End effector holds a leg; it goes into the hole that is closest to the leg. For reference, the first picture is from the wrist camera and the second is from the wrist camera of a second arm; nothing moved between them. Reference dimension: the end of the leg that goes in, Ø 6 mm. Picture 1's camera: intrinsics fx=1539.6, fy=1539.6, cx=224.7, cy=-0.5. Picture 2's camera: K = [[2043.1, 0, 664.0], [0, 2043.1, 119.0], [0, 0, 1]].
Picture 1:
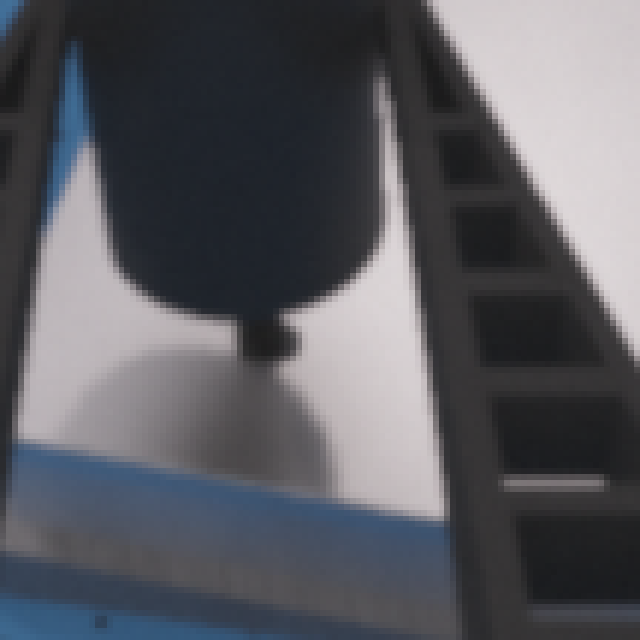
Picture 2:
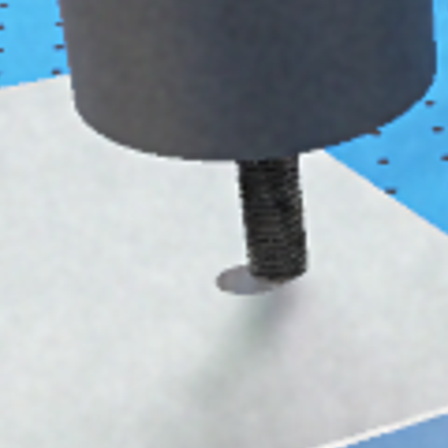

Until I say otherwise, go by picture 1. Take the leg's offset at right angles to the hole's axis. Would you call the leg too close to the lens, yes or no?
Yes
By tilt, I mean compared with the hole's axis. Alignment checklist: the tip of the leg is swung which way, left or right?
right
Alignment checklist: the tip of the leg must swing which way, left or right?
left
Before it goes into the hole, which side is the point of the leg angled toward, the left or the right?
It's angled toward the right.
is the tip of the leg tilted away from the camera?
no
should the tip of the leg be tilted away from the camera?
yes
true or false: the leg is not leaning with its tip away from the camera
true
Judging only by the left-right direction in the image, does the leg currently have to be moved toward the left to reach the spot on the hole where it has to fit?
No
